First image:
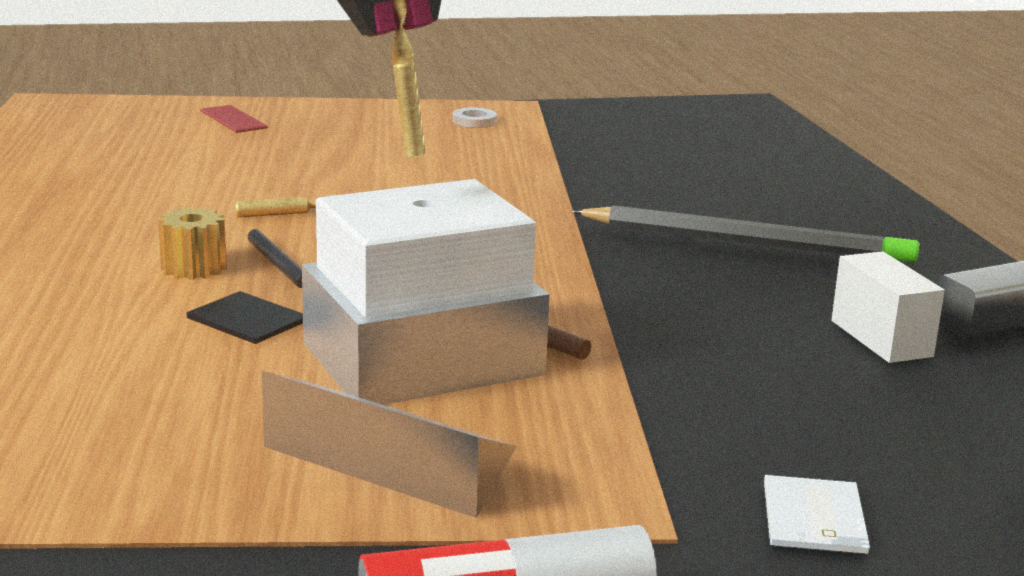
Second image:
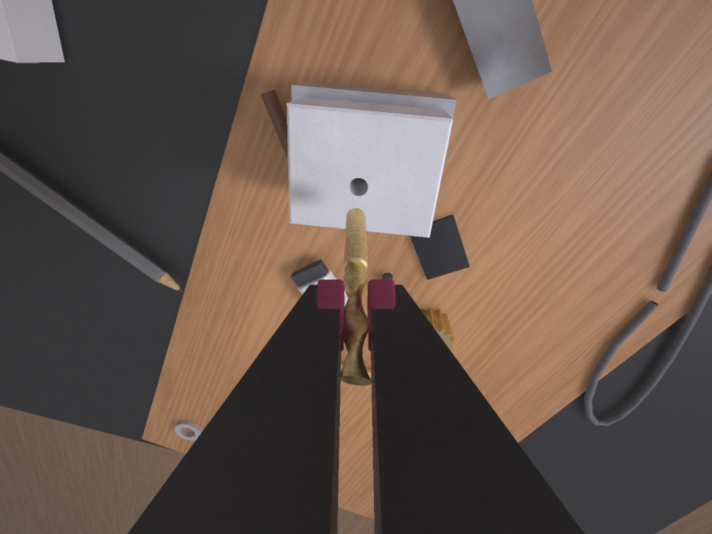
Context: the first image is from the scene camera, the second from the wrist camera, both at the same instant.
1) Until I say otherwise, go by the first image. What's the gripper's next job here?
Swing the grasped workpiece's rear end 8° right and 4° toward the camera, pivoting on its leading end. Move the grasped workpiece 3 mm right and 5 mm toward the camera. Then guide it straight in.
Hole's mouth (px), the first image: [423, 203]
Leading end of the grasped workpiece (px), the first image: [415, 155]
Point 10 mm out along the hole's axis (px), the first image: [423, 171]
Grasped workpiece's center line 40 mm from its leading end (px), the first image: [398, 22]
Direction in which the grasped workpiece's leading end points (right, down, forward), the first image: [0.10, 0.94, 0.32]
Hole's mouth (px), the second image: [358, 187]
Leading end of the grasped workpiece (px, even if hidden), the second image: [355, 215]
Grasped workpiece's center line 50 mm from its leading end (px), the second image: [355, 330]
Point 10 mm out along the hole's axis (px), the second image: [356, 196]
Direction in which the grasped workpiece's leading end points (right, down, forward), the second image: [0.00, -0.61, 0.79]
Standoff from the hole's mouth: 13 mm
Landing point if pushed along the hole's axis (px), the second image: [359, 201]
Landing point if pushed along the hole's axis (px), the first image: [415, 198]
